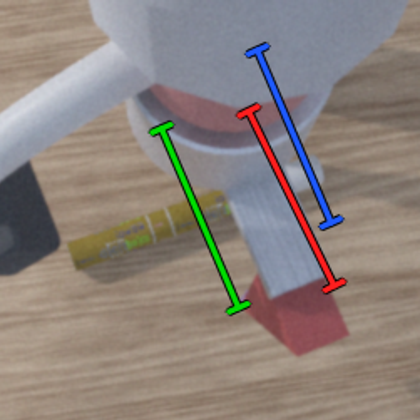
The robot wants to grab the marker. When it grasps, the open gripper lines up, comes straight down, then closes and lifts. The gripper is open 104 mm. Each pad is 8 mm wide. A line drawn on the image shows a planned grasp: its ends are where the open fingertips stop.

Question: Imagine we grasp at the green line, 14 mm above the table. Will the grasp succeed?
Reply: No.
